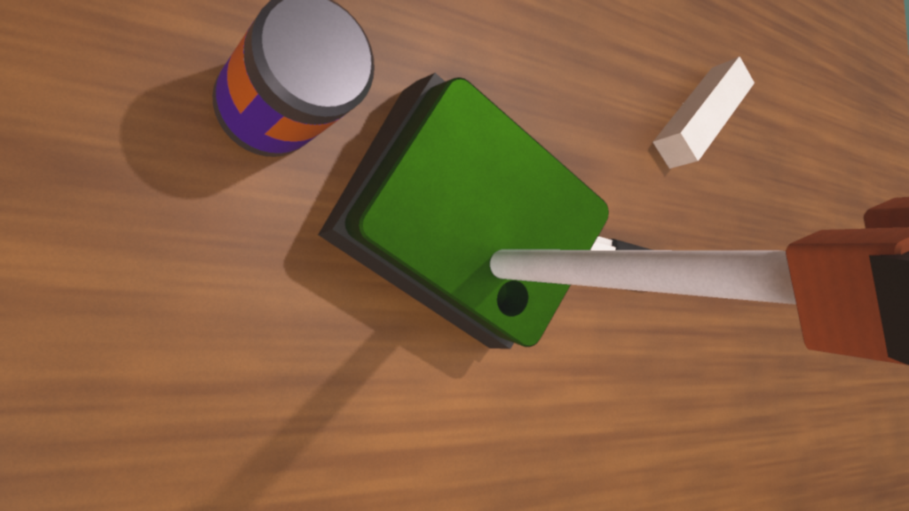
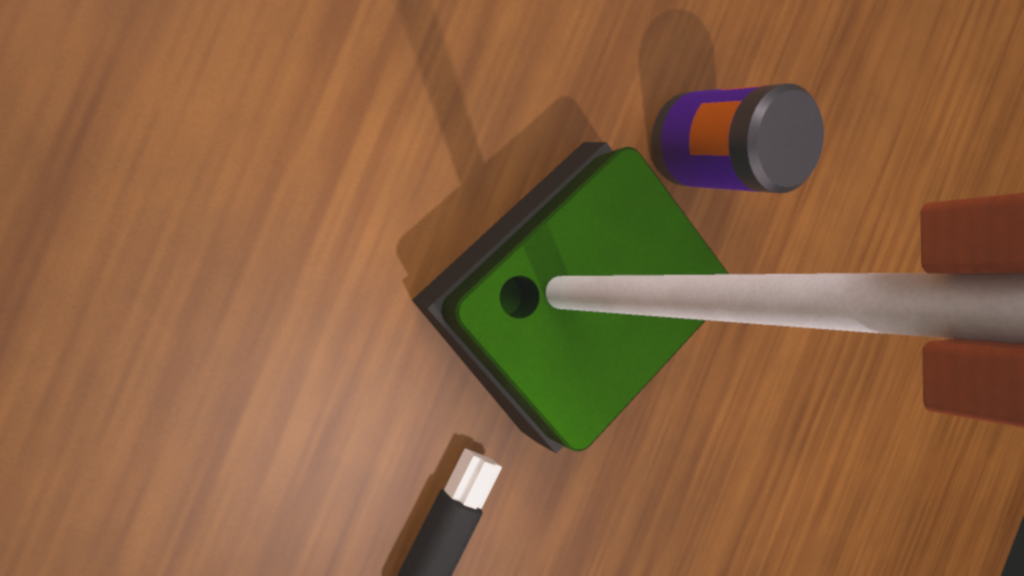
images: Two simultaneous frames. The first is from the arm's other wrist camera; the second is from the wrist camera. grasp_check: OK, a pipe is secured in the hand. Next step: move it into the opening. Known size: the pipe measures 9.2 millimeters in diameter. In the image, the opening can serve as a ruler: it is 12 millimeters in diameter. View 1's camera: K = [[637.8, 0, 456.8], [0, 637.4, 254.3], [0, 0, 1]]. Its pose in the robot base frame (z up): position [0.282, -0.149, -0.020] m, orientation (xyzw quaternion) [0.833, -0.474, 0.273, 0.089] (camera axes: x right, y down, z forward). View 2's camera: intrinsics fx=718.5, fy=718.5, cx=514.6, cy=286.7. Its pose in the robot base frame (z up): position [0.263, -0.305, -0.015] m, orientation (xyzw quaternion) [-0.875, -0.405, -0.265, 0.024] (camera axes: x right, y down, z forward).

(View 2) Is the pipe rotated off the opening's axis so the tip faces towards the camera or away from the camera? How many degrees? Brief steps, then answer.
If it were straight, the pipe would be seen about 24° from end-on
It's seen about 28° from end-on
Its tail end leans 28 - 24 = 4° away from the camera, so its tip points towards the camera
Answer: Towards, 4 degrees
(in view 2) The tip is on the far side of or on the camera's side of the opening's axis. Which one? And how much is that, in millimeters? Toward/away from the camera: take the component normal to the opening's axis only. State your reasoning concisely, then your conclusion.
View 2: tip at (560, 292), opening at (519, 297)
View 1: tip at (503, 264), opening at (512, 298)
Let g be the gap along the axis, d the offset away from view 2's camera, and s the offset downward in view 2
s ≈ -1.9 mm
In view 2 it looks 11.4 mm out along the axis: 0.36 g + 0.93 d + 0.01 s = 11.4
In view 1 it looks -5.8 mm out along the axis: 0.53 g - 0.38 d + 0.76 s = -5.8
Solving: g = 0.5 mm, d = 12.1 mm
Answer: Far side, 12.1 mm
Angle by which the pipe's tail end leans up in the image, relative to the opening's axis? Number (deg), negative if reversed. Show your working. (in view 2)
Tip at (560, 292)
50 mm back along its center line: (668, 296)
If it were straight, that would be at (655, 296)
The difference has a component of 1.6 px up in the image
At about 4.57 px/mm, that's 1.6 / 4.57 = 0.4 mm
Its tail end leans asin(0.4 / 50) = 0° that way
Answer: 0
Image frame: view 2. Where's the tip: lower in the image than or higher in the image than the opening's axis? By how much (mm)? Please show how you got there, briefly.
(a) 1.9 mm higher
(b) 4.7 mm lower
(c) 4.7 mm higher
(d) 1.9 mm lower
Tip at (560, 292), opening at (519, 297)
Gap along the axis ≈ 0.5 mm
Pushed straight in, it lands at (559, 292)
Its miss has a component of 6.9 px up in the image
Scale that way ≈ 3.56 px/mm
Offset = 6.9 / 3.56 = 1.9 mm
Answer: a
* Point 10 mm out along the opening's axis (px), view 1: (529, 302)
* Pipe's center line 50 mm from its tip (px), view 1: (600, 268)
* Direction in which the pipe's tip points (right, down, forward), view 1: [-0.42, -0.01, 0.91]
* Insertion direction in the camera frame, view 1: [-0.44, -0.08, 0.90]
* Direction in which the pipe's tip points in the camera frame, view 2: [-0.42, -0.01, 0.91]
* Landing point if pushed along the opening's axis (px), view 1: (502, 263)
